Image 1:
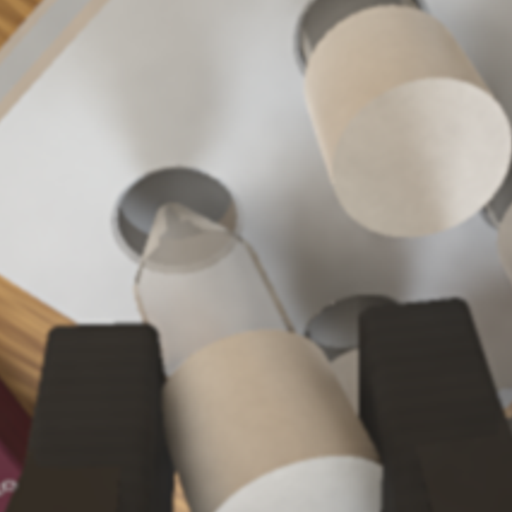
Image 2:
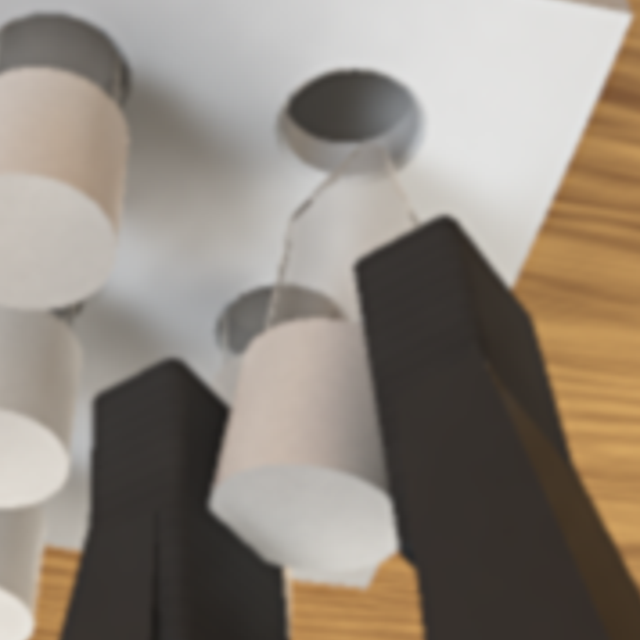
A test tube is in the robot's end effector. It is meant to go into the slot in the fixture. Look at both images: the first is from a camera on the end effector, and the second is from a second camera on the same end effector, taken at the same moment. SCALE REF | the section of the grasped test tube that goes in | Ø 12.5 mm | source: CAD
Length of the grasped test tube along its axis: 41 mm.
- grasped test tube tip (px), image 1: [171, 215]
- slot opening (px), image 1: [177, 222]
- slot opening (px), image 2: [351, 128]
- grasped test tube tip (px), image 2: [370, 155]
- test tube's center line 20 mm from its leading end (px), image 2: [344, 314]
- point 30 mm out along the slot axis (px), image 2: [369, 360]
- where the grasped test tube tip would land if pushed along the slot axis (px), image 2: [369, 142]
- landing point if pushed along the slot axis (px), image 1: [170, 204]
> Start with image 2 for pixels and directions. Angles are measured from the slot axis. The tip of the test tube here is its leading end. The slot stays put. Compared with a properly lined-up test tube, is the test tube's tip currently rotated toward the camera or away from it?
The tip is rotated 3° toward the camera.
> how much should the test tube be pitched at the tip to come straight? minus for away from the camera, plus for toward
-3°
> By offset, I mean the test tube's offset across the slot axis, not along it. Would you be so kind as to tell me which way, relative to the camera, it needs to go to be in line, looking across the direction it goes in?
Toward the camera
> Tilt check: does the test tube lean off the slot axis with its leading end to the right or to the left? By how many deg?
10 deg right
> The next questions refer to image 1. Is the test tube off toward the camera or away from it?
toward
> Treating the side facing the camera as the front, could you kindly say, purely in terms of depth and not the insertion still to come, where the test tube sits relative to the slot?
In front of it
